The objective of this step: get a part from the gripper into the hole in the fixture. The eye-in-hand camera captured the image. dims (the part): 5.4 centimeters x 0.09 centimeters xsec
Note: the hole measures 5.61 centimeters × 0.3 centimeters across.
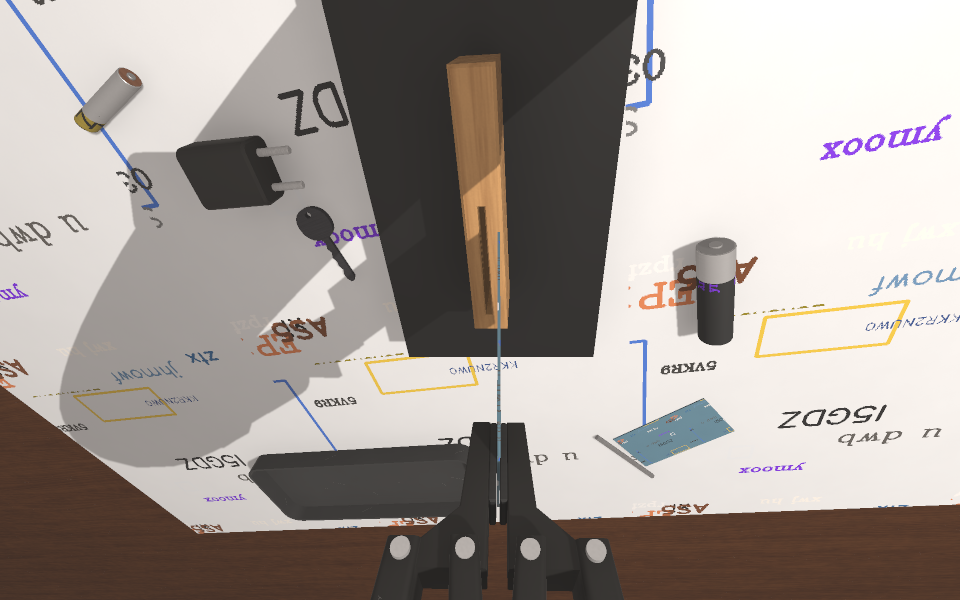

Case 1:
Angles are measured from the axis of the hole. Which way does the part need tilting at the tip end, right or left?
Right

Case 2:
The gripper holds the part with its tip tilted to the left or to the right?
The tip is tilted to the left.

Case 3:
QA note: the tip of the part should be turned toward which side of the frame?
Right

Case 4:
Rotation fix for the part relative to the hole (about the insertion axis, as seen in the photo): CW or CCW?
CCW

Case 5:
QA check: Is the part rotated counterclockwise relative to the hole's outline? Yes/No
No

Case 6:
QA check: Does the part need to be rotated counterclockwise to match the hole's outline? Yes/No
Yes

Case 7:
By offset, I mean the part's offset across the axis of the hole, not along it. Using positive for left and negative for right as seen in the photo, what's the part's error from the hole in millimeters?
-6.9 mm

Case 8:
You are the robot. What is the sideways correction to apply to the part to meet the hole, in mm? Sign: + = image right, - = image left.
-6.9 mm

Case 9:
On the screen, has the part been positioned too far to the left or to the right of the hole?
It has been positioned too far to the right.

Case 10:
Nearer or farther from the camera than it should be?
farther

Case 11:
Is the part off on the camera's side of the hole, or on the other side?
the other side

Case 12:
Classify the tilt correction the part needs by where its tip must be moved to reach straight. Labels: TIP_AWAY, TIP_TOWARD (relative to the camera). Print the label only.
TIP_AWAY

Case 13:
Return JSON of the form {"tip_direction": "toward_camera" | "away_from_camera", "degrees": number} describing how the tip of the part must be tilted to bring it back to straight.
{"tip_direction": "away_from_camera", "degrees": 6}

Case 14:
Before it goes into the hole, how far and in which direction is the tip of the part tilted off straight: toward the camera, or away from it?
6° toward the camera
